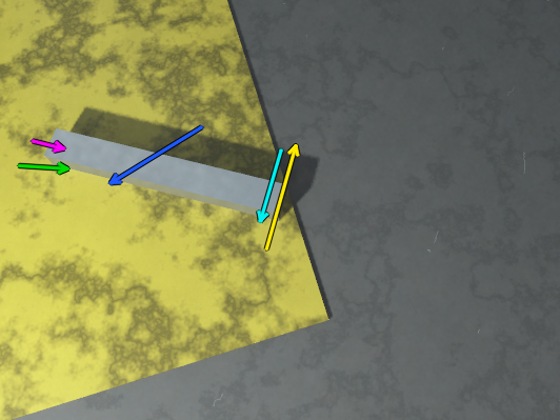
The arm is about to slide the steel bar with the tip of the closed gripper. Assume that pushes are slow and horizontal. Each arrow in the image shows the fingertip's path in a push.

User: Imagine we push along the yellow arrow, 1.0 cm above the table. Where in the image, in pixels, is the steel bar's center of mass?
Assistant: (166, 174)

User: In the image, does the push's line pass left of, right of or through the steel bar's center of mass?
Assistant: Right of it

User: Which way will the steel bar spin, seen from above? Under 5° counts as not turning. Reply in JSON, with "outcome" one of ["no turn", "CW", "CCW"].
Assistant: {"outcome": "CCW"}
